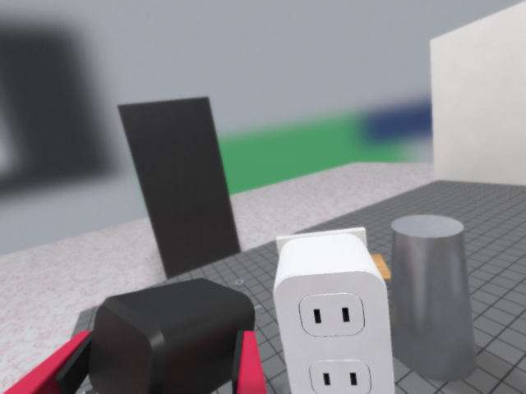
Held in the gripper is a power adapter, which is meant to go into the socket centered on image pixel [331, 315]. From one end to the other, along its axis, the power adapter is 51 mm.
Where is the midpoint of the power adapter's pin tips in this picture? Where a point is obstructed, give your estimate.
(247, 308)
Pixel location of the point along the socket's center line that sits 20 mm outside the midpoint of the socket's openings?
(336, 351)
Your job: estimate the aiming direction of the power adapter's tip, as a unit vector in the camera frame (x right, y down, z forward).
[0.56, 0.10, 0.82]
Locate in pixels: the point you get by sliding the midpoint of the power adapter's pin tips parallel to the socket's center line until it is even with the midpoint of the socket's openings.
(254, 285)
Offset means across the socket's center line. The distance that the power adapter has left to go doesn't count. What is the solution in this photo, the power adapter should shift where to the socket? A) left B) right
B
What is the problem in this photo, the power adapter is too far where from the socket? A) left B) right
A
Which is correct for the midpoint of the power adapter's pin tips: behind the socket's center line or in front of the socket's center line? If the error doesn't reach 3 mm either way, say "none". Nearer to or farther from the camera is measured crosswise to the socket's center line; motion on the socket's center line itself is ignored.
In front
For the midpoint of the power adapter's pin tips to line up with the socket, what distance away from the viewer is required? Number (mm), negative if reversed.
11
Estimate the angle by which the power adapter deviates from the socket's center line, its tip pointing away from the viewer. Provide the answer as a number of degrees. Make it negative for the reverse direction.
19
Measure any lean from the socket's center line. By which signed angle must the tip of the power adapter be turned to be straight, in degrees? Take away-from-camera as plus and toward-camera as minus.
-19°
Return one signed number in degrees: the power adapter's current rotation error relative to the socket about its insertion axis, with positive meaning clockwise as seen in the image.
10
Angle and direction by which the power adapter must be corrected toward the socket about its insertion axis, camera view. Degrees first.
10° counterclockwise
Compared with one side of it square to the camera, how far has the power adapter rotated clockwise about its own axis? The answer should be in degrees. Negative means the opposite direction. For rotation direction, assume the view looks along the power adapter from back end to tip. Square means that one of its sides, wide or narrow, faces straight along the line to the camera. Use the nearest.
34
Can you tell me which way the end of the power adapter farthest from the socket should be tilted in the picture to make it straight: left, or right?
Right
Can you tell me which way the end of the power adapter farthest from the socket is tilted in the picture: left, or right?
Left
